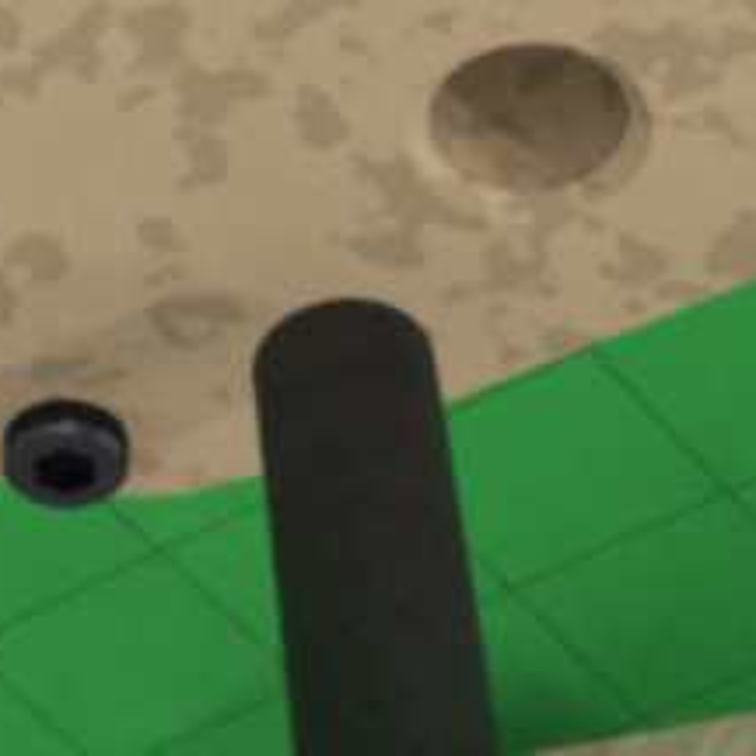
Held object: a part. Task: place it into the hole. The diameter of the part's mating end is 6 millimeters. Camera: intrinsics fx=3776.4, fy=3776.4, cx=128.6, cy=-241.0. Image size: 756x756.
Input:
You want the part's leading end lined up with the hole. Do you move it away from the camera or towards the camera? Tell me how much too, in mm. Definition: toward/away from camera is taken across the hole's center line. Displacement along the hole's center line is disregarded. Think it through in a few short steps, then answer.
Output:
Tip at (343, 367), hole at (529, 134)
Gap along the axis ≈ 3.6 mm
Pushed straight in, it lands at (340, 287)
Its miss has a component of 140.9 px away from the camera
Scale that way ≈ 21.82 px/mm
Offset = 140.9 / 21.82 = 6.5 mm
Final answer: towards, 6.5 mm
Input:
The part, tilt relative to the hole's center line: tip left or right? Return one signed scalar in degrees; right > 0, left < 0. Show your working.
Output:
Tip at (343, 367)
10 mm back along its center line: (374, 593)
If it were straight, that would be at (353, 610)
The difference has a component of 22.4 px right
At about 32.85 px/mm, that's 22.4 / 32.85 = 0.7 mm
Its tail end leans asin(0.7 / 10) = 4° that way, so its tip points left
Final answer: -4
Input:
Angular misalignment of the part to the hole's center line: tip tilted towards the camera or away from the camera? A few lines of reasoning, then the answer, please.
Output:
If it were straight, the part would be seen about 47° from end-on
It's seen about 43° from end-on
Its tail end leans 47 - 43 = 4° towards the camera, so its tip points away from the camera
Final answer: away
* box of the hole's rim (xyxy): [427, 59, 631, 207]
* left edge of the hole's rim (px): (427, 141)
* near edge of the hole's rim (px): (525, 59)
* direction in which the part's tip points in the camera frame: [-0.05, -0.55, 0.83]
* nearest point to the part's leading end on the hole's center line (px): (537, 214)
